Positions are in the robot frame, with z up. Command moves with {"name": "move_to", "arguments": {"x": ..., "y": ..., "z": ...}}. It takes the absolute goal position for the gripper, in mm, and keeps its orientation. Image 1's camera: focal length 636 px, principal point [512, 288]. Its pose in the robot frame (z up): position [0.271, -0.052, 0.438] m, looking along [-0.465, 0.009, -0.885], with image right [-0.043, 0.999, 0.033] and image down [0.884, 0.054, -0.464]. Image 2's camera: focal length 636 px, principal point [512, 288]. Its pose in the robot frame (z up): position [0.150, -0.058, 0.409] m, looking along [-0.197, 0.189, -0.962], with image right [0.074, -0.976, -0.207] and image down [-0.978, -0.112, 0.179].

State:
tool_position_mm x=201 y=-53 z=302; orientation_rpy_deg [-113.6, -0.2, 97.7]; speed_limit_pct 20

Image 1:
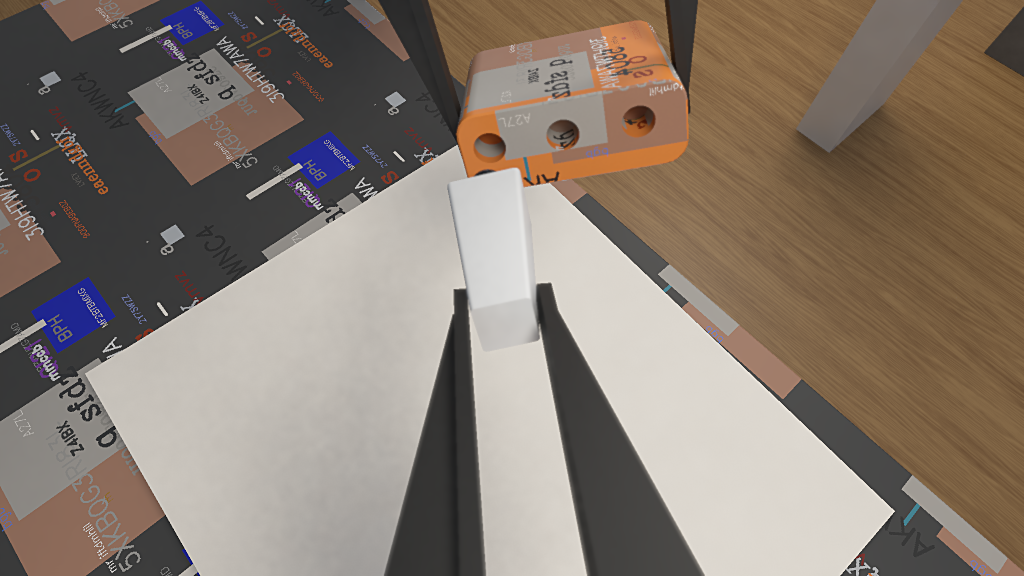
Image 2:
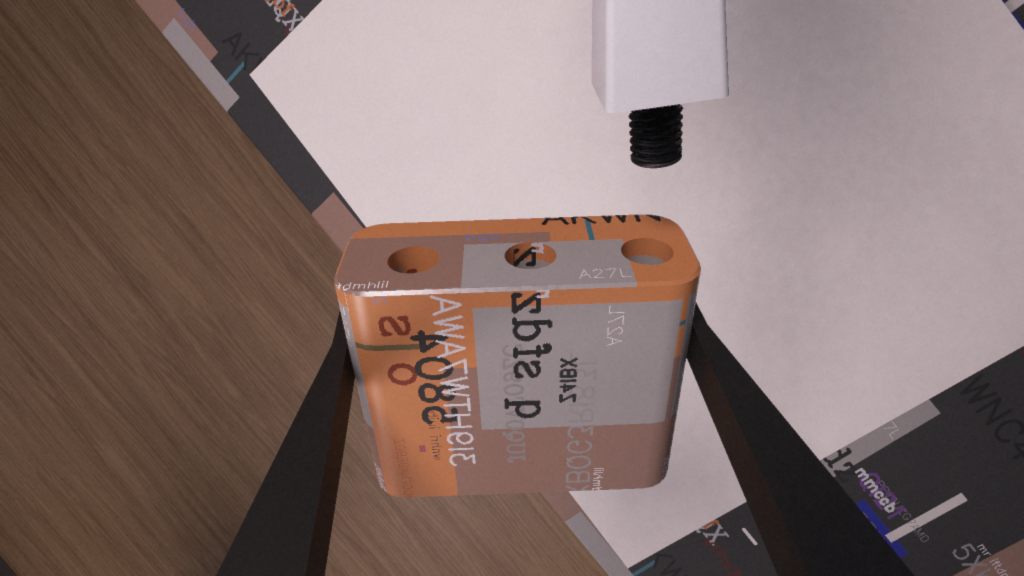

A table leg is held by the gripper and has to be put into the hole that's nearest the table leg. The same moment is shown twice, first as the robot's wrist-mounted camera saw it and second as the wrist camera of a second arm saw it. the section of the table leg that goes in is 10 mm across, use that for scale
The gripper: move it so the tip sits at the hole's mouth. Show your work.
Now at x=201 y=-53 z=302
Move by x=-19 y=0 z=-6
x: 201 - 19 = 182
y: -53 + 0 = -53
z: 302 - 6 = 296
Final answer: {"name": "move_to", "arguments": {"x": 182, "y": -53, "z": 296}}
